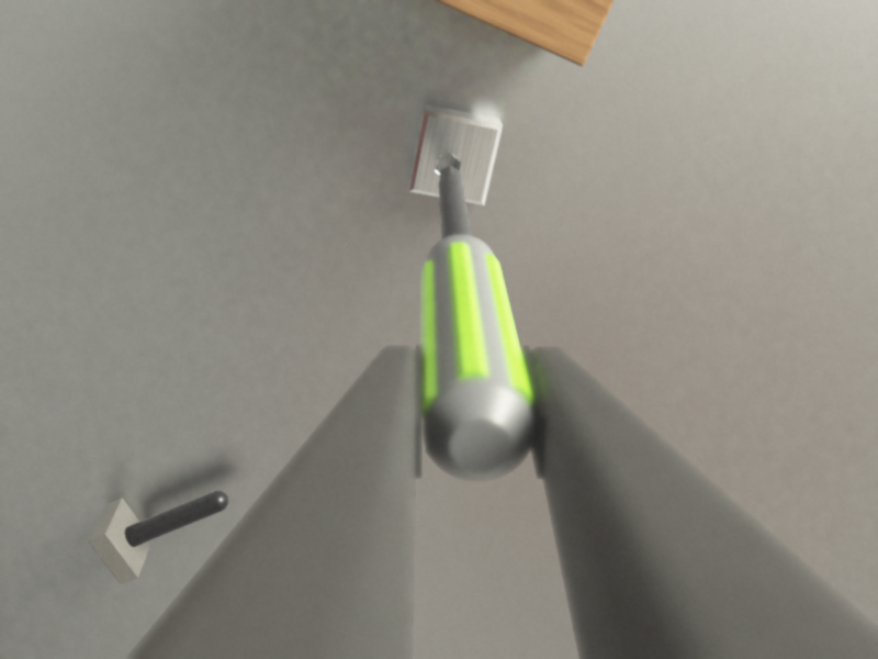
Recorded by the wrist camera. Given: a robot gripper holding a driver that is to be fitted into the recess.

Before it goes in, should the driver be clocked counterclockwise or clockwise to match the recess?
clockwise
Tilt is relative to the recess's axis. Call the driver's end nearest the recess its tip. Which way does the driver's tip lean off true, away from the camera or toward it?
Away
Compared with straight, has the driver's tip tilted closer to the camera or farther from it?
Farther from the camera.
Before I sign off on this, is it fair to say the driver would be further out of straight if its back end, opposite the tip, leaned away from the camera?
No
